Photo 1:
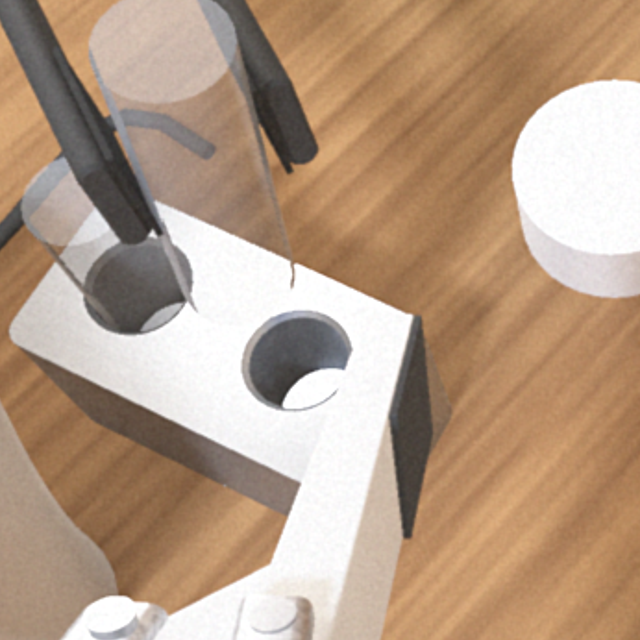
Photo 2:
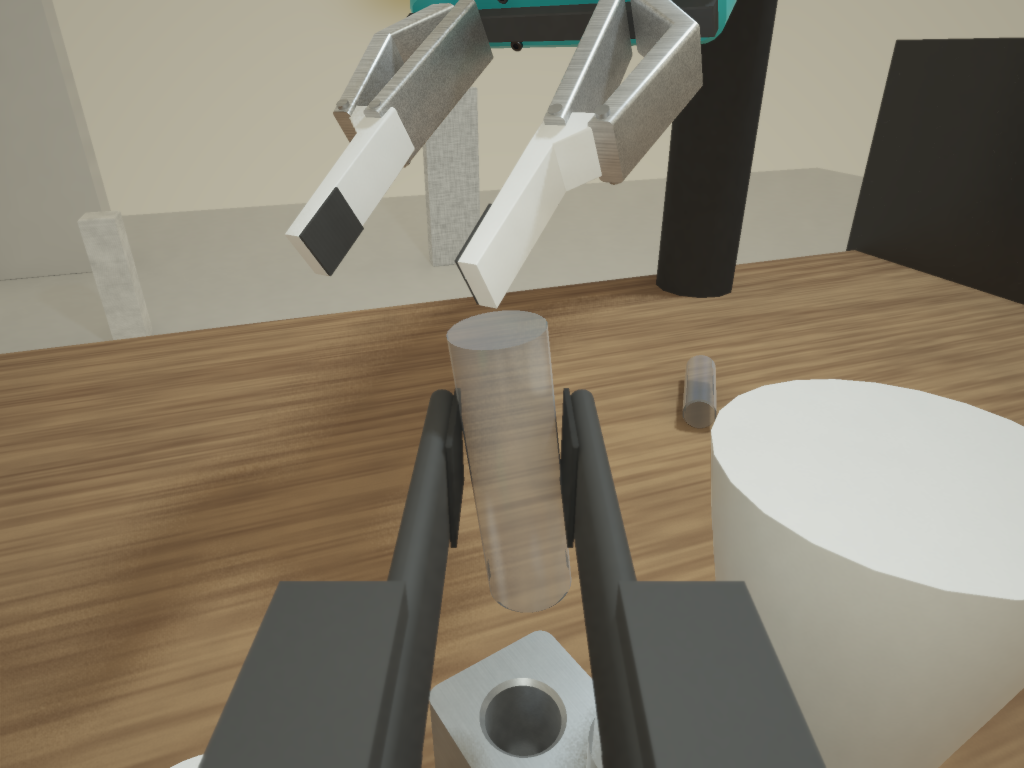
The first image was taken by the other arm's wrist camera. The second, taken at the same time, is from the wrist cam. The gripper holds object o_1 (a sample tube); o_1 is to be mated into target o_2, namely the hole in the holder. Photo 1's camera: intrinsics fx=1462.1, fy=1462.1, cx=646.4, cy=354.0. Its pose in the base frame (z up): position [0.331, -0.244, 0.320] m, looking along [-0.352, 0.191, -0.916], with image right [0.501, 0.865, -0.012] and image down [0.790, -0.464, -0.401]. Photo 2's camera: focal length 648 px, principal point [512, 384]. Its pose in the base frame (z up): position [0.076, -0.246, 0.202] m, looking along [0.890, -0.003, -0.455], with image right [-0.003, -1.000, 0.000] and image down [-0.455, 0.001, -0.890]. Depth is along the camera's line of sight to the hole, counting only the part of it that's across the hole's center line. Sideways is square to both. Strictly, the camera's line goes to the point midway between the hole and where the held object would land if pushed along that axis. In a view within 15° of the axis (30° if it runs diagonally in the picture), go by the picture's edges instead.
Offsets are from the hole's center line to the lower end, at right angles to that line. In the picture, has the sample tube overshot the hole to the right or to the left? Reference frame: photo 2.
It has overshot to the right.
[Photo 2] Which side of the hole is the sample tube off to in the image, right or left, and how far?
Right, 1 mm
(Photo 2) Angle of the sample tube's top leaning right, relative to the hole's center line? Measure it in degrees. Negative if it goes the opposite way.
-6
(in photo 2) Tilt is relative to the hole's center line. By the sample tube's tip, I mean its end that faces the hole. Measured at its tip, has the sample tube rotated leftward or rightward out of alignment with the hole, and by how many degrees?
Rightward, 6°
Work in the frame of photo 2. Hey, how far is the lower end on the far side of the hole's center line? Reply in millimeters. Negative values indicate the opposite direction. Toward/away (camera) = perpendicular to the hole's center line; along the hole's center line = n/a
3
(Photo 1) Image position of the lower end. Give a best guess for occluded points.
[240, 280]
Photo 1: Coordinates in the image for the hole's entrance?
[296, 359]
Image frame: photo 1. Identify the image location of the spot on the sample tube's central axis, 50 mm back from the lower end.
[185, 113]
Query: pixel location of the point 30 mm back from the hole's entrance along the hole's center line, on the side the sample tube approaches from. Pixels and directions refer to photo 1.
[259, 295]
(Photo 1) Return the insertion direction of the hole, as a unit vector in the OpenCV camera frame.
[0.01, 0.40, 0.92]
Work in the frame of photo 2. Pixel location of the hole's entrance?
[523, 715]
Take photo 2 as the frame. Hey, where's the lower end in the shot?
[530, 583]
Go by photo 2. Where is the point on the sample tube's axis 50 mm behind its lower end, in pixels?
[506, 401]
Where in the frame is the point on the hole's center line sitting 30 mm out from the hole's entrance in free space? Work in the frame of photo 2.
[524, 634]
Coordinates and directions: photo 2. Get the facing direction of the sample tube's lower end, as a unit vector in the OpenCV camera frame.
[0.11, 0.89, 0.45]
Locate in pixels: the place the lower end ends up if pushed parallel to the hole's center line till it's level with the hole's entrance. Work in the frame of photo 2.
[528, 704]
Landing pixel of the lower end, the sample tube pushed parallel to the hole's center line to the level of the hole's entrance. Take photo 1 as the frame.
[296, 375]
